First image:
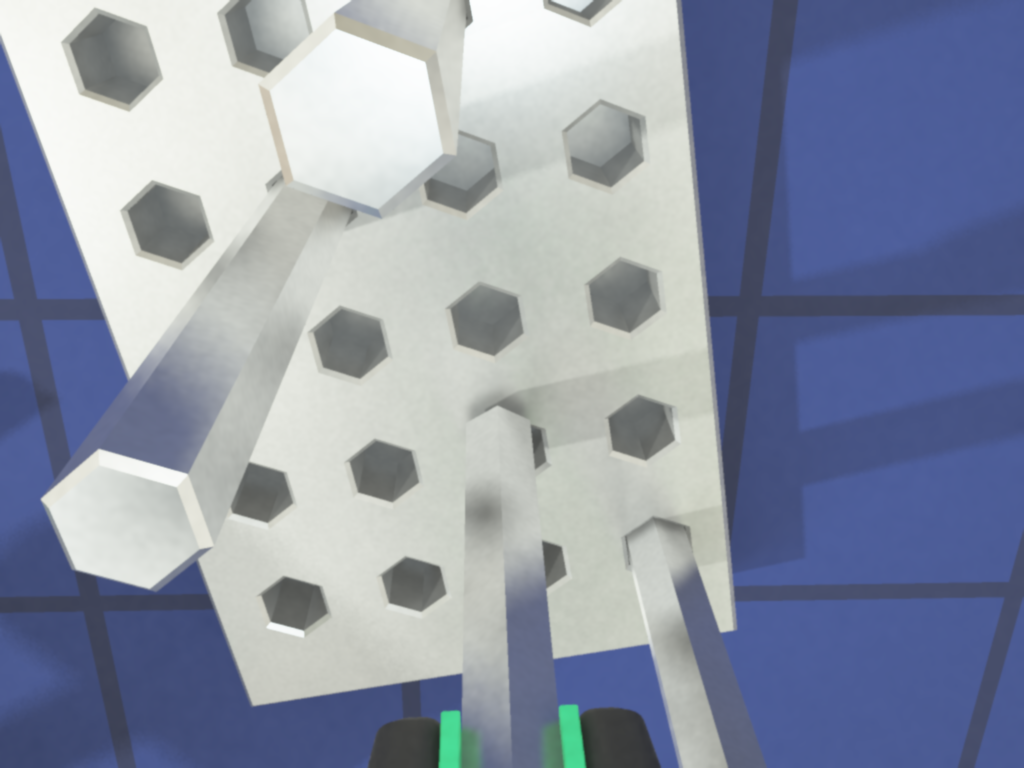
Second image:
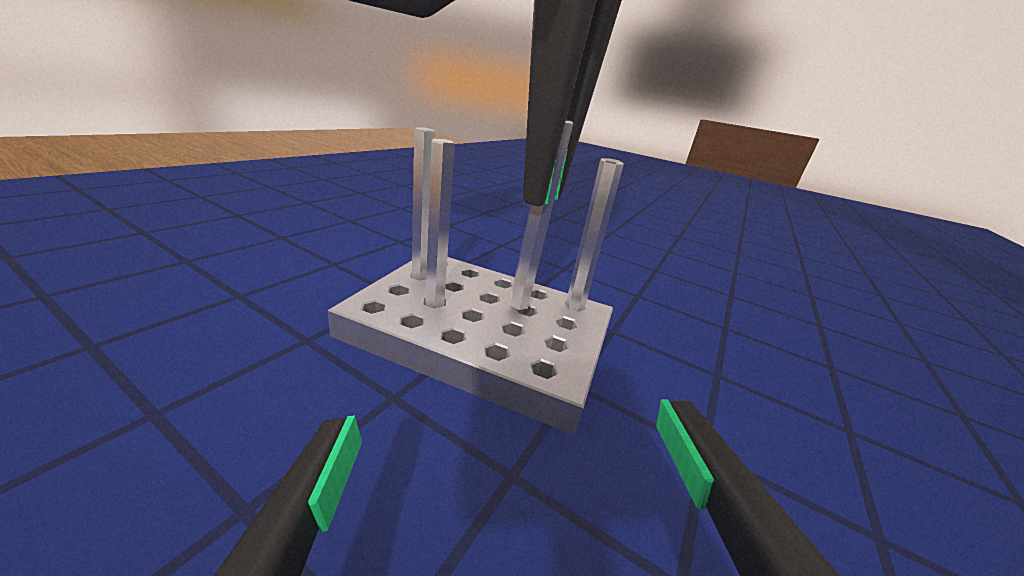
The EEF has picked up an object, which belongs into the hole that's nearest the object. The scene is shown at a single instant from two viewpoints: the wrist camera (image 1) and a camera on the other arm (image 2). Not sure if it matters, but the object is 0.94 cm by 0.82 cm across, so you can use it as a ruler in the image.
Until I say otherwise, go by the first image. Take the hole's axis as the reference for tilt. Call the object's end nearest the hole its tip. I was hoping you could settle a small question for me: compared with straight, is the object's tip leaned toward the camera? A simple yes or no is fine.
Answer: Yes

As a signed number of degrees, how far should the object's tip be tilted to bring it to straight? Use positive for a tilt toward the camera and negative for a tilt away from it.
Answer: -3°

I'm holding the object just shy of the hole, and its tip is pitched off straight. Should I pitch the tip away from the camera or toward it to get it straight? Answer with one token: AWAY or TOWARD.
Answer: AWAY

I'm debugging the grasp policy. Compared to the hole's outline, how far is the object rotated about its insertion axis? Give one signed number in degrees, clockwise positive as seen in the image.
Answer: 8°

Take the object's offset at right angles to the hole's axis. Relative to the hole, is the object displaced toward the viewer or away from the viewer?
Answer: Toward the viewer

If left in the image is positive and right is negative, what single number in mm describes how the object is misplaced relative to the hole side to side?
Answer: +1.7 mm
